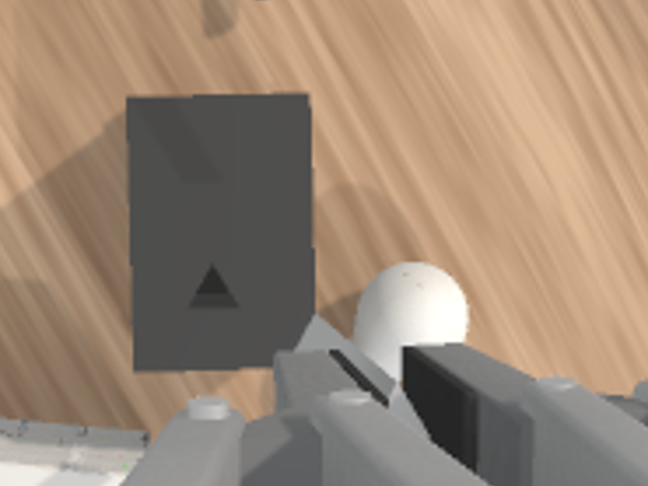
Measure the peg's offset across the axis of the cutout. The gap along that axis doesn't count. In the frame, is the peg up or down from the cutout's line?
It's down from the line in the frame.
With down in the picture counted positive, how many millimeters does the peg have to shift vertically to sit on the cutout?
-5.6 mm
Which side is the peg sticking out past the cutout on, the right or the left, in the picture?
right
